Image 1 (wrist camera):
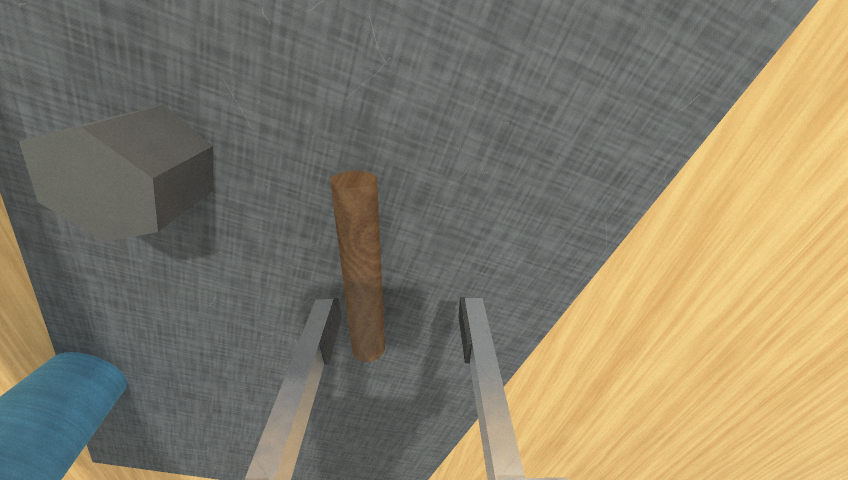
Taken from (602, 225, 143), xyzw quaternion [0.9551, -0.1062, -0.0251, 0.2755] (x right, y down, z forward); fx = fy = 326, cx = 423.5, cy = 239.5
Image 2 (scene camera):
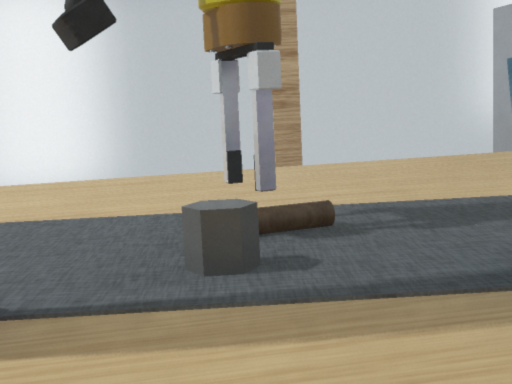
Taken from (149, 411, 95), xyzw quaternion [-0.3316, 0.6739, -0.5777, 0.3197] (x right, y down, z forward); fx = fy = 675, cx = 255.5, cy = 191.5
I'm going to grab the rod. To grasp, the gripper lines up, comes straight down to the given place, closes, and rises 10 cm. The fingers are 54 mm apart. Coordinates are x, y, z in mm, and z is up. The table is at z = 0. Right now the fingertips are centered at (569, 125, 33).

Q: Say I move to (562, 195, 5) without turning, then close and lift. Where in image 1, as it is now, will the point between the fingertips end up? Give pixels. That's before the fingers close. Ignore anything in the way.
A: (344, 141)

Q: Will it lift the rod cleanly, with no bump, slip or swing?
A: No.

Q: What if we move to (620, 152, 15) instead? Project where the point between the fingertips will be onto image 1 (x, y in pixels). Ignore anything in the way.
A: (497, 214)
